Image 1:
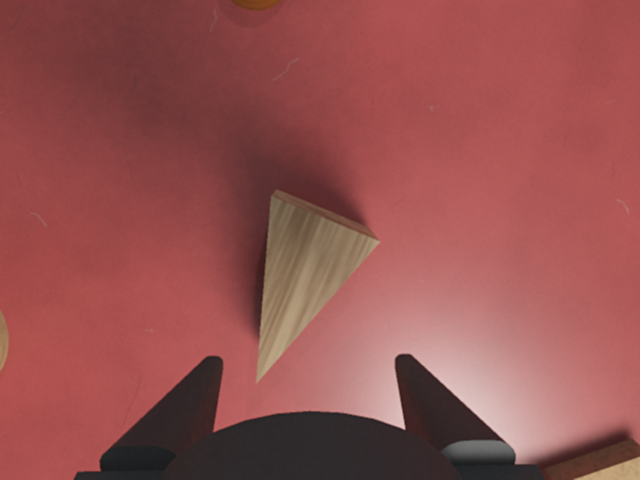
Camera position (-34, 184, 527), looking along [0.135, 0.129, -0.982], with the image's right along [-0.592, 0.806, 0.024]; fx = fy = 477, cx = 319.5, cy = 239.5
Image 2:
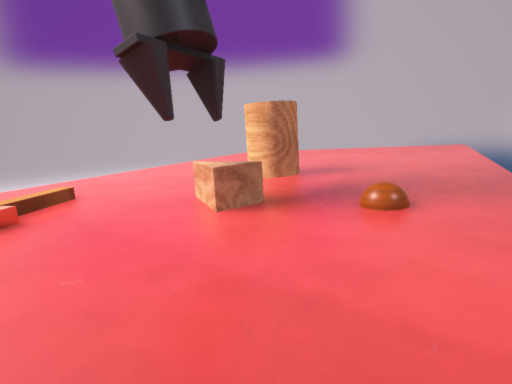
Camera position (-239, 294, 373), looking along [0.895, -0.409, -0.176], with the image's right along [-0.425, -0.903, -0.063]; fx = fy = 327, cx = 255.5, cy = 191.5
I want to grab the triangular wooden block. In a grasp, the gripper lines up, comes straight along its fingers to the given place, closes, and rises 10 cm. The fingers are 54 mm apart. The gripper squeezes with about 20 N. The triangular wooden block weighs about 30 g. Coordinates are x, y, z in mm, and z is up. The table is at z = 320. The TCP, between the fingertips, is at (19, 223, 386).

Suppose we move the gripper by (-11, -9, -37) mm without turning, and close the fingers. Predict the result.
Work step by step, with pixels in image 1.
Open fingertips: (236, 285) and (376, 284)
Their height above the table: 29 mm
Way in: clear.
The fingers overlap it by 4 mm from their tips.
Width at the pads: 30 mm
Once gripped, the pads press on it about 15° from head-on.
Weight: about 30 g
Center of mass: (302, 266)
The pads can hold that.
Answer: It's held firmly, and lifts cleanly.

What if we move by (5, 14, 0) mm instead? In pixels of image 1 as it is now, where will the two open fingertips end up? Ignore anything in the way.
(249, 398) and (417, 396)

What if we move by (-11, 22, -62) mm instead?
(302, 309) and (423, 308)

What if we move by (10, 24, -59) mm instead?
(278, 351) and (399, 350)

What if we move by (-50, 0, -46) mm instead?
(315, 214) and (451, 214)

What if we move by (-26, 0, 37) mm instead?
(258, 348) and (490, 346)

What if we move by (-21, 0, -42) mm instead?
(272, 275) and (408, 274)

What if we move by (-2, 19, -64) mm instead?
(285, 321) and (404, 319)
